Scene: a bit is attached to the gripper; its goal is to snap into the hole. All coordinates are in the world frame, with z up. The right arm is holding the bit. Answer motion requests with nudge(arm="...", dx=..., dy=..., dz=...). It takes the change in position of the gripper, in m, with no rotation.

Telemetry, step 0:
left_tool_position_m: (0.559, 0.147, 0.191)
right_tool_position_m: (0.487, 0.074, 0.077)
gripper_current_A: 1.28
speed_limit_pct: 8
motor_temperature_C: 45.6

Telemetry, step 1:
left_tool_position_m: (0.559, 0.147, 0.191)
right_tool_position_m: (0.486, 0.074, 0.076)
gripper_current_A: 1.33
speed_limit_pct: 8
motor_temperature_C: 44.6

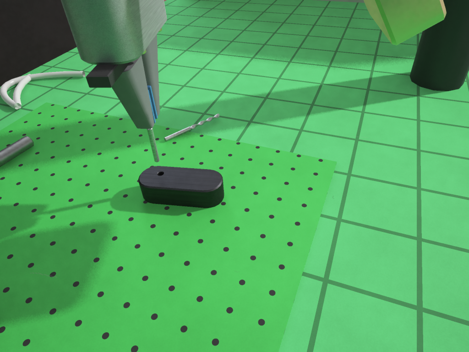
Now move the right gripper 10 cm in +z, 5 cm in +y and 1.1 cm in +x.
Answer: nudge(arm="right", dx=0.011, dy=0.050, dz=0.100)

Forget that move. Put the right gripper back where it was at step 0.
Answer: nudge(arm="right", dx=0.001, dy=0.000, dz=0.001)

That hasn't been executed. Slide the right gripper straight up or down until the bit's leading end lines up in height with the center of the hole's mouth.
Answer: nudge(arm="right", dx=0.000, dy=0.000, dz=-0.010)
